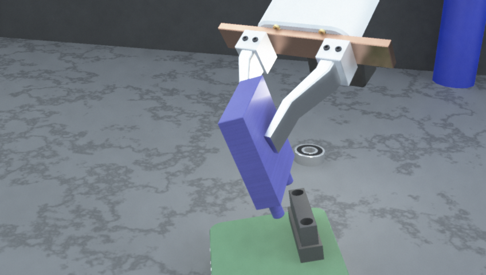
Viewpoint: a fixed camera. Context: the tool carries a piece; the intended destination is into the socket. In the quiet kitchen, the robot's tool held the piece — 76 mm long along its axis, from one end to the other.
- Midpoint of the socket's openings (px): x=301, y=206
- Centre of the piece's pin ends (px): x=283, y=198
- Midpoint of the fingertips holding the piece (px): x=250, y=140
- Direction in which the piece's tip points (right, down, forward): [0.36, 0.84, 0.41]
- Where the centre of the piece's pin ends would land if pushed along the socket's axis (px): x=284, y=205
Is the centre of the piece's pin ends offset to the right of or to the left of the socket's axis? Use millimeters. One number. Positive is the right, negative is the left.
-11
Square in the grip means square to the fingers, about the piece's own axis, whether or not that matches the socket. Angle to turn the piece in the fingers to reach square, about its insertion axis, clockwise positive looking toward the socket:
+20.4°
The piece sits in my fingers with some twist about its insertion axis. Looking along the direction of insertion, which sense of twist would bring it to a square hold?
Clockwise
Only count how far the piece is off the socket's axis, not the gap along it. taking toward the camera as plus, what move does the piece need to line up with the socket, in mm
+3 mm
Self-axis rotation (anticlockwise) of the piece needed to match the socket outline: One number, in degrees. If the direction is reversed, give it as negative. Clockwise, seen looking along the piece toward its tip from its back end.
18.3
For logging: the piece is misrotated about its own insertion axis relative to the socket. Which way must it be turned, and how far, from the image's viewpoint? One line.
counterclockwise 18.3 degrees
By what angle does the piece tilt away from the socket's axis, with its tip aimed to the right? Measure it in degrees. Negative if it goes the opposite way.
13.3
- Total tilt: 13.4°
